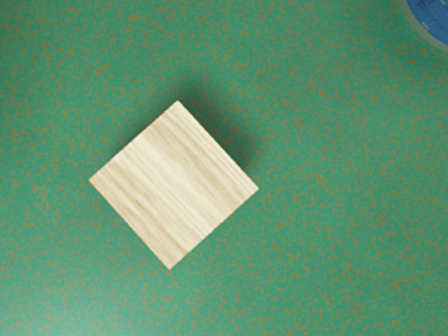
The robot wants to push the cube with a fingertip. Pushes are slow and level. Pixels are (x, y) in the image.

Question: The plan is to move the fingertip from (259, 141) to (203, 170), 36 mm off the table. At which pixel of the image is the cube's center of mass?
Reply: (170, 190)

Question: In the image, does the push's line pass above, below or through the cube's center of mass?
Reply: Through it

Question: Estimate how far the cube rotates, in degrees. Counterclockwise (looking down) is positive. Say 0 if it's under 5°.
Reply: 0
